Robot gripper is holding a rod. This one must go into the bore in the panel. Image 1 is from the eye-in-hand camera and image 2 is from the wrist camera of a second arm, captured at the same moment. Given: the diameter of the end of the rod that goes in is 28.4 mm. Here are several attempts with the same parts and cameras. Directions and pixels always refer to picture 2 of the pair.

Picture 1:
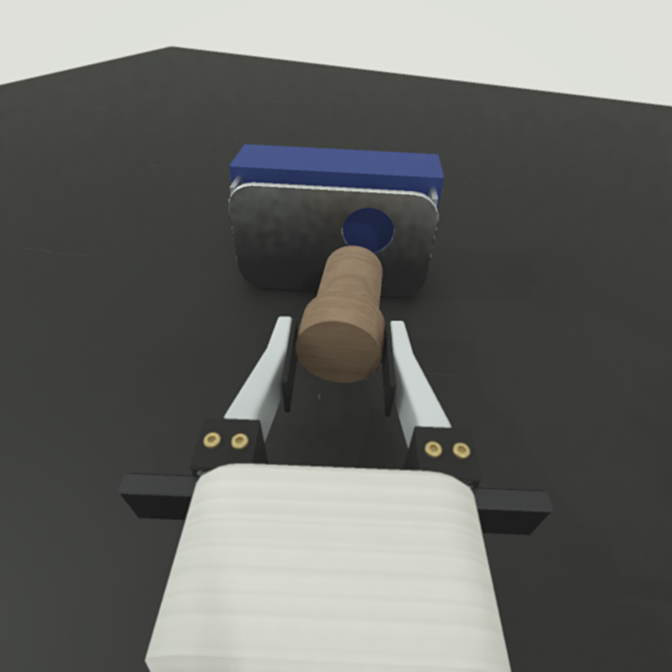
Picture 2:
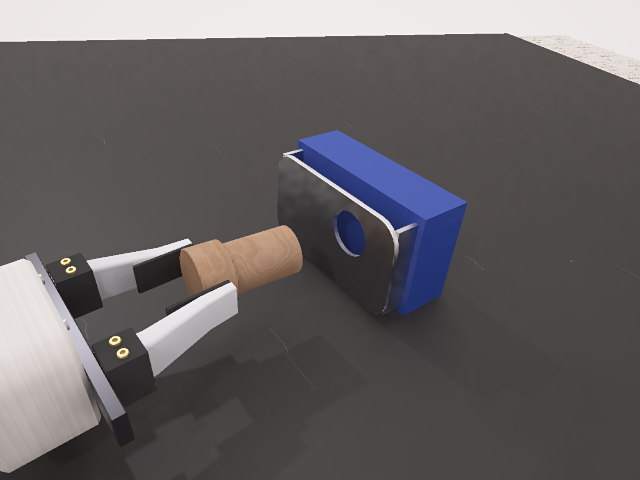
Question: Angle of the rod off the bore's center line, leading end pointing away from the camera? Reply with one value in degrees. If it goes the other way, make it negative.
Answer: -2
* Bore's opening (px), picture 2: [348, 233]
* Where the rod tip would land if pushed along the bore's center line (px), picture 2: [342, 228]
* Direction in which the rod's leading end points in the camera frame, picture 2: [0.83, -0.27, 0.48]

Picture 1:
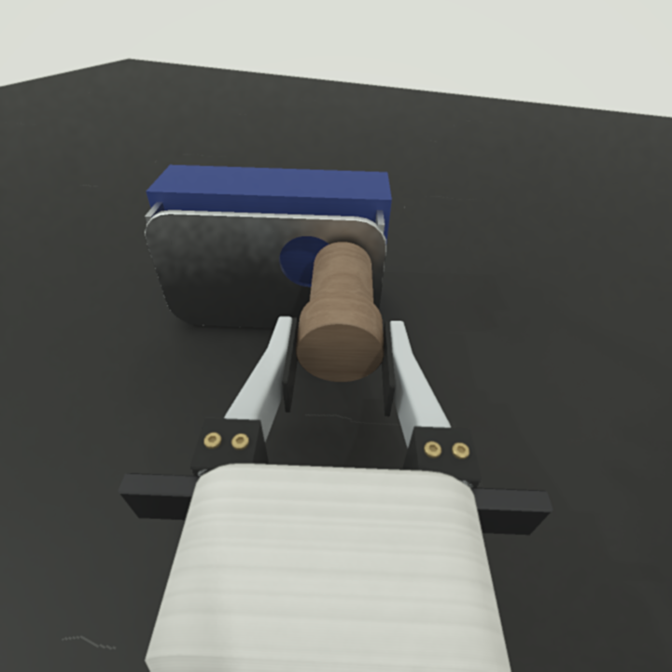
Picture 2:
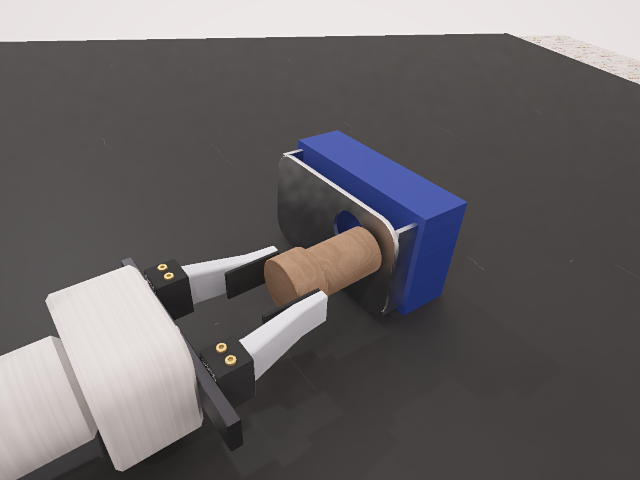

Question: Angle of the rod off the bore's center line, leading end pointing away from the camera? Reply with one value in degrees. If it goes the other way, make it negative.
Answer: -2
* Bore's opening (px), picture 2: [348, 233]
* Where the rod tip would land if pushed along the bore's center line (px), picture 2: [367, 248]
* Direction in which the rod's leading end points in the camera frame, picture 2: [0.80, -0.36, 0.48]

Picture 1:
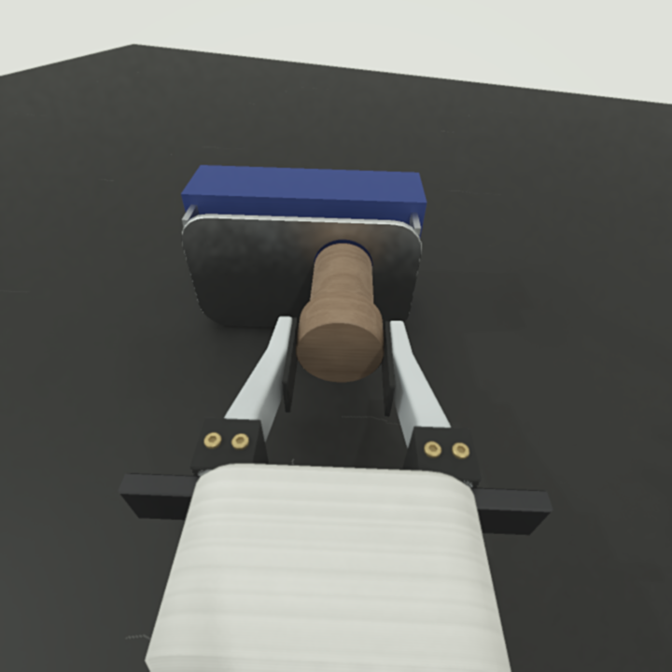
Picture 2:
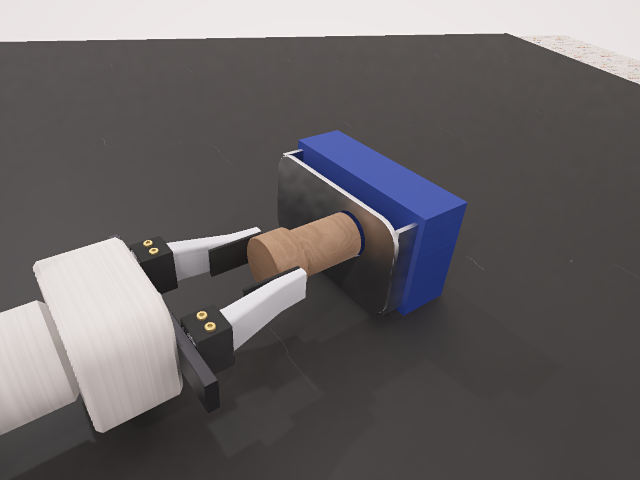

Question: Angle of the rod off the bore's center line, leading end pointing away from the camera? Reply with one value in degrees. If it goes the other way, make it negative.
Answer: 0
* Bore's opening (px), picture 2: [348, 233]
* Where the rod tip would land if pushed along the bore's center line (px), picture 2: [348, 233]
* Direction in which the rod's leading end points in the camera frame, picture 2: [0.80, -0.31, 0.51]
